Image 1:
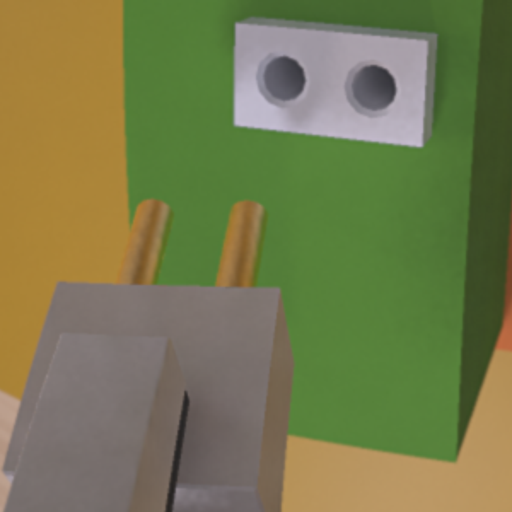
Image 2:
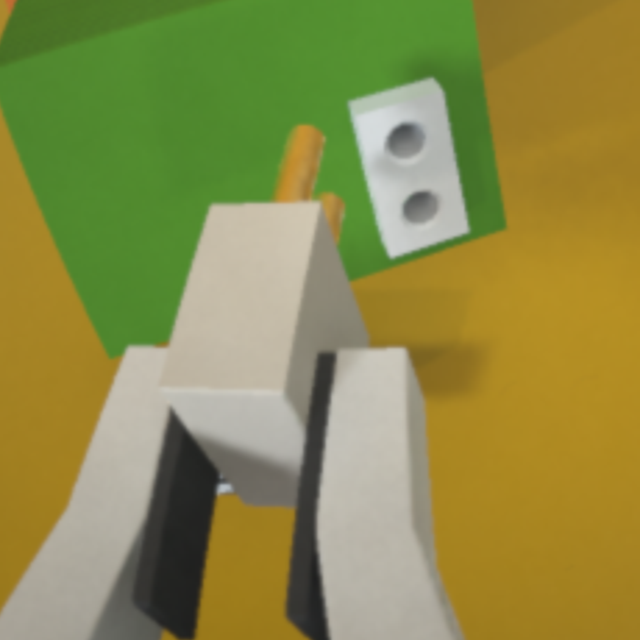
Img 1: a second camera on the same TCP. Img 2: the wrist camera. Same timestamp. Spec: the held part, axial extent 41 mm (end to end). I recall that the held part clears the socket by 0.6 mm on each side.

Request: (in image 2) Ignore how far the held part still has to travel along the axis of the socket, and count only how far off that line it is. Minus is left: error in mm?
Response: -12.0 mm

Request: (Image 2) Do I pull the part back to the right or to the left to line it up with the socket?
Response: right

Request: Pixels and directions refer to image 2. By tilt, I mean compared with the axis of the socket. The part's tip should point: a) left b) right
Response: a

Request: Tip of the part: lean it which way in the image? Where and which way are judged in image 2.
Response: Left

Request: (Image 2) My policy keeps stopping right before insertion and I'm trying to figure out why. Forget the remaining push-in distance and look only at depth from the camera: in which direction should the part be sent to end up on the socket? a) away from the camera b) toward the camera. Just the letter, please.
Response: a

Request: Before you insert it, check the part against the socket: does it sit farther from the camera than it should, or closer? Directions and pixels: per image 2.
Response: Closer

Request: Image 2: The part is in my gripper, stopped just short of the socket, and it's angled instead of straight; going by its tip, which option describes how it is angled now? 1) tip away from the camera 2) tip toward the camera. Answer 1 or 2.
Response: 2

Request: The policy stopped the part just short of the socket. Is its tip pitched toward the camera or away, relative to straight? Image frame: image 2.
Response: Its tip is pitched toward the camera.

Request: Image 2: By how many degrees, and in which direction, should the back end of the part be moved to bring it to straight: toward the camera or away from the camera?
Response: 8°, toward the camera
